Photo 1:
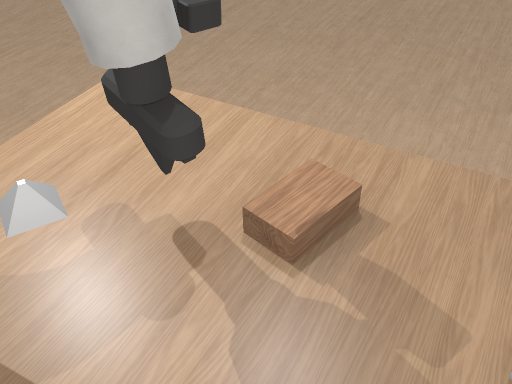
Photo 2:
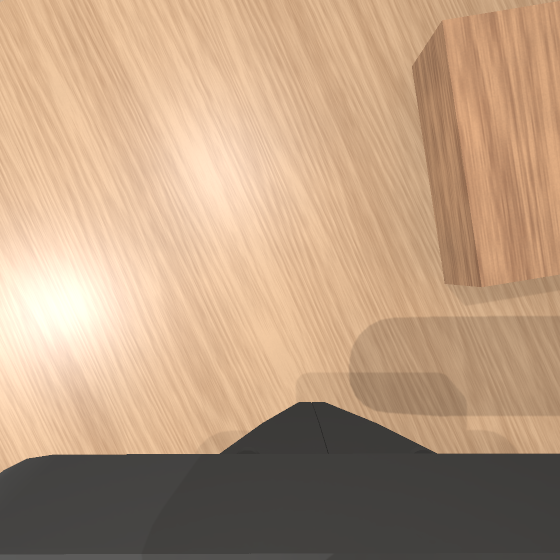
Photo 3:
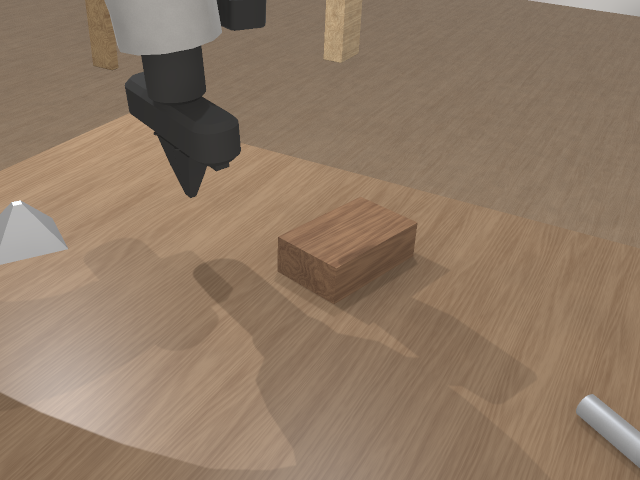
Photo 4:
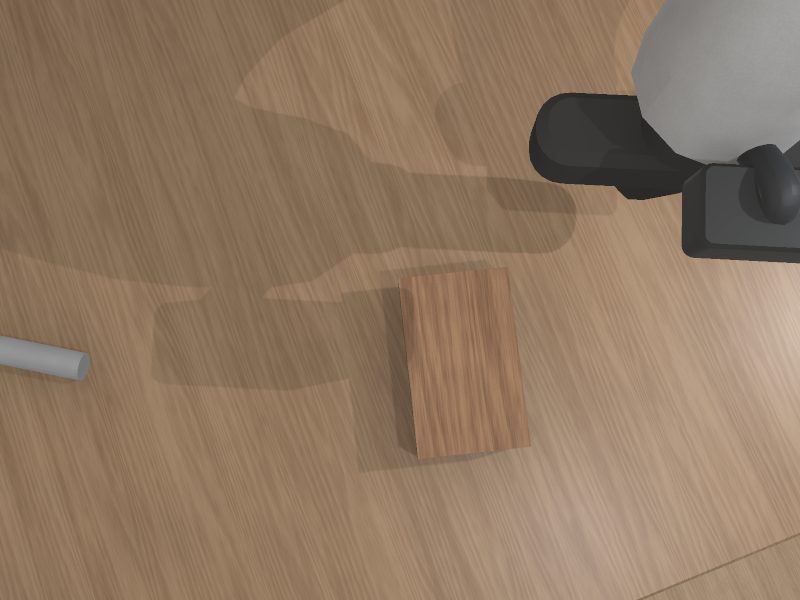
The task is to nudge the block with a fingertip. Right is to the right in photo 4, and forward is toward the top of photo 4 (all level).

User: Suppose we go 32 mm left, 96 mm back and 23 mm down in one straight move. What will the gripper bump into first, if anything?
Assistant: Nothing
